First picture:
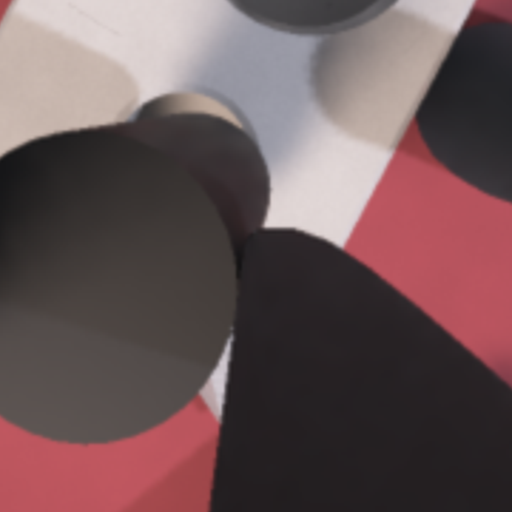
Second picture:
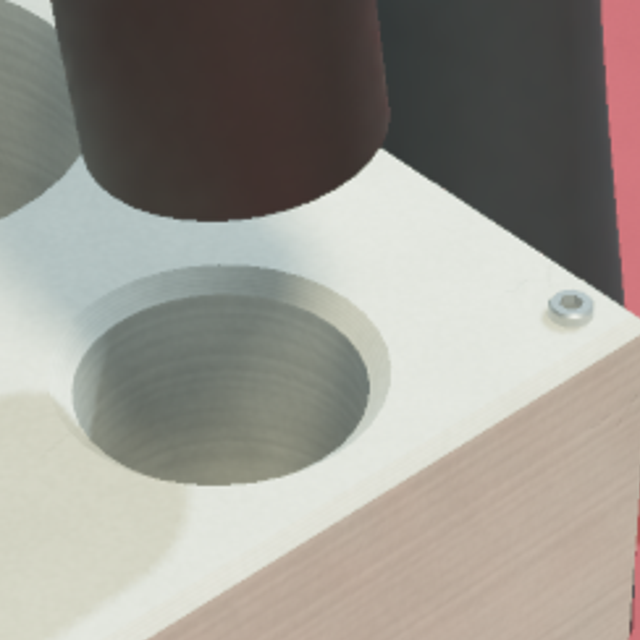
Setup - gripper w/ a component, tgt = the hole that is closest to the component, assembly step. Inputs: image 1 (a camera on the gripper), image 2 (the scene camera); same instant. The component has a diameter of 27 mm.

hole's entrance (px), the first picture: (181,162)
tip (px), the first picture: (193,189)
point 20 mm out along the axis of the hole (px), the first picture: (172,180)
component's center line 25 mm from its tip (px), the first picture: (179,201)
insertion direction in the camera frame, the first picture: [0.09, 0.00, 1.00]
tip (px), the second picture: (235,127)
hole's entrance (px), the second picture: (220,371)
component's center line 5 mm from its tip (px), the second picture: (227,80)
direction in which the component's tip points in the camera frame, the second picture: [0.06, 0.70, 0.71]
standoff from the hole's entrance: 24.7 mm
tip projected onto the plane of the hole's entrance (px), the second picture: (244,345)
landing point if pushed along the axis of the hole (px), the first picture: (202,167)
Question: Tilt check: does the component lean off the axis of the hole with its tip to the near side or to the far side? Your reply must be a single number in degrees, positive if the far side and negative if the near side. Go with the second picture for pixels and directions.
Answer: -1
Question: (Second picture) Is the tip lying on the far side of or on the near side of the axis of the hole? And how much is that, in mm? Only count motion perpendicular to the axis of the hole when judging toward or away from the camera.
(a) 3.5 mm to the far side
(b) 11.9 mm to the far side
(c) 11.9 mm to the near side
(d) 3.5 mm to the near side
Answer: a
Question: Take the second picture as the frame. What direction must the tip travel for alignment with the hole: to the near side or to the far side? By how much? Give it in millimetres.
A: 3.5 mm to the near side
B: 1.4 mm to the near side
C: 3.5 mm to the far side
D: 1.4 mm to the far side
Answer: A
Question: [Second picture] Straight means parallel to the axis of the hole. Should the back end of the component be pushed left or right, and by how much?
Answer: Right, 6°
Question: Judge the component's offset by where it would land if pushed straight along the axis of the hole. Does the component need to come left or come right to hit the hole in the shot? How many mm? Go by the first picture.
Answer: Left, 4.1 mm
